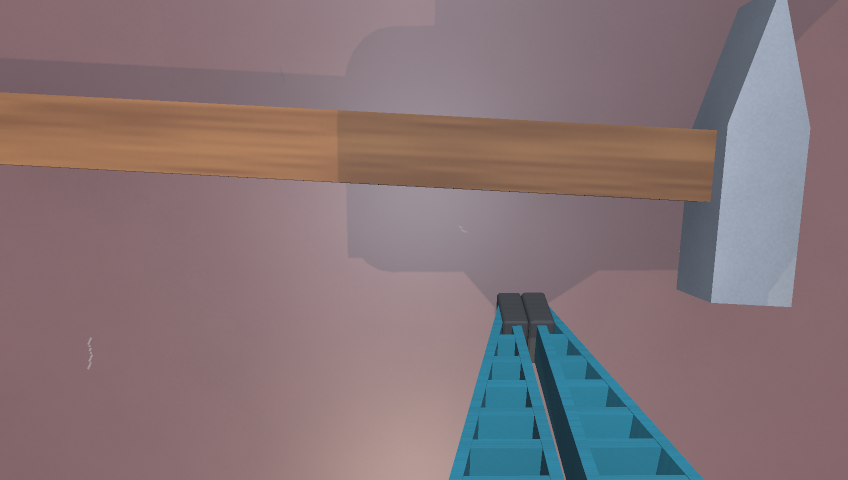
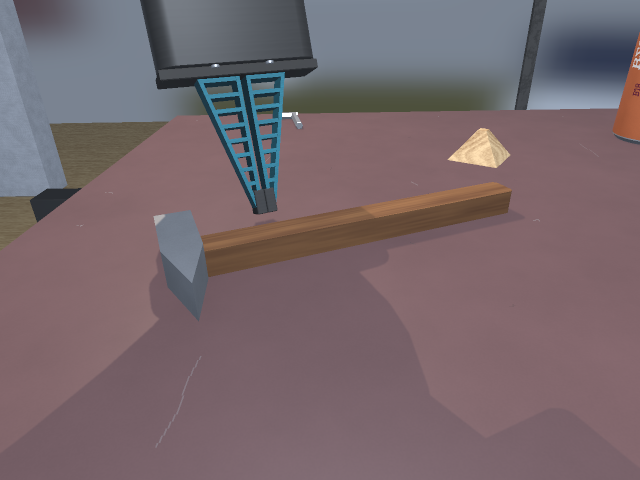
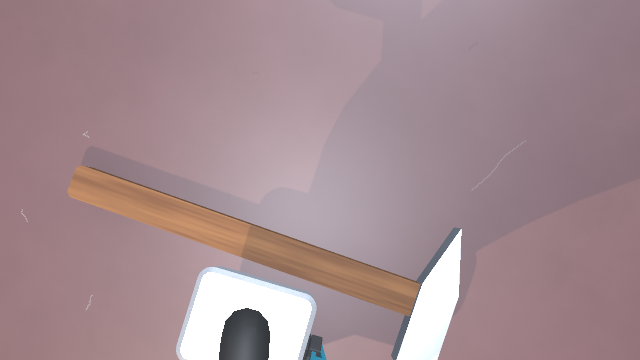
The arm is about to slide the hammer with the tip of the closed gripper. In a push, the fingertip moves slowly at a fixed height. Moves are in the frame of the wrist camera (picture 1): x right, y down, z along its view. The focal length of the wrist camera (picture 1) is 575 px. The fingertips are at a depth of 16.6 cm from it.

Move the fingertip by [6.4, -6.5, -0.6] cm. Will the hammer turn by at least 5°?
Yes

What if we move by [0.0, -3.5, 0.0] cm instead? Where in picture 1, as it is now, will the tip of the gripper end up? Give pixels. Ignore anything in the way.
[519, 190]

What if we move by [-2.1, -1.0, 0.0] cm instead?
[445, 278]
